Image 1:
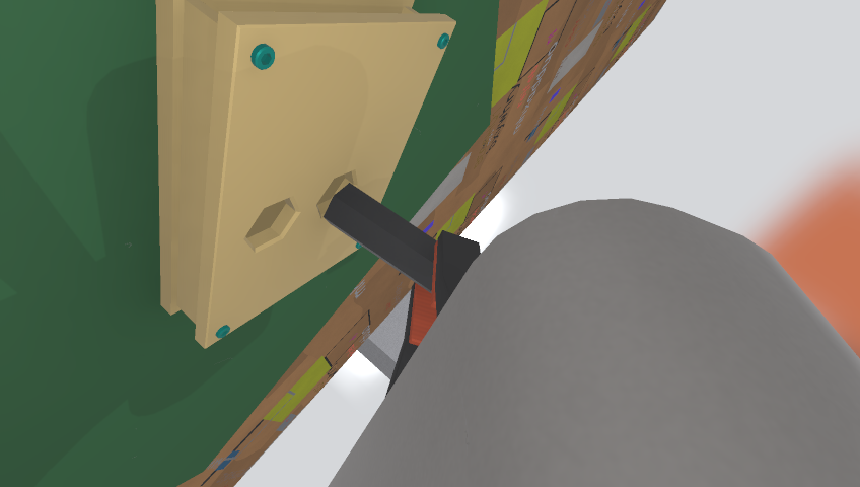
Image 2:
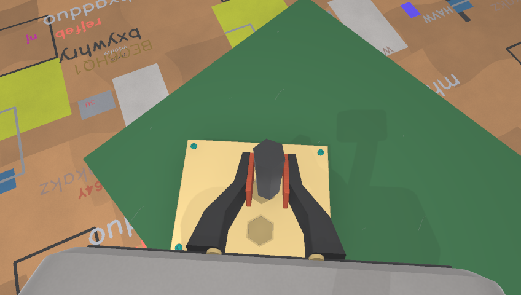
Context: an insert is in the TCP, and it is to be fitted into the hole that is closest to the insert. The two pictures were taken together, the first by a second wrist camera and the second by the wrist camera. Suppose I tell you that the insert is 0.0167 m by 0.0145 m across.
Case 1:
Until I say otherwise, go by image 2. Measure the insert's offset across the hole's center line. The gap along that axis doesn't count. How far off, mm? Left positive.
-4 mm
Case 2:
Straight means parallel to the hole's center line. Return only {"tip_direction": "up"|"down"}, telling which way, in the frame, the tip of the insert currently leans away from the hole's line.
{"tip_direction": "down"}
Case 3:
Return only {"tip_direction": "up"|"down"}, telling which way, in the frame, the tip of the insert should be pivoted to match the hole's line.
{"tip_direction": "up"}
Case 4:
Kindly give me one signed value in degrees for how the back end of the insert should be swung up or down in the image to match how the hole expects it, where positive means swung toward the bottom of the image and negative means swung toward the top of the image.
+6°
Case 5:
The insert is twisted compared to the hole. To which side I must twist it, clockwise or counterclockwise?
Clockwise
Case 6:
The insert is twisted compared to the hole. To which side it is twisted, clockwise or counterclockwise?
Counterclockwise
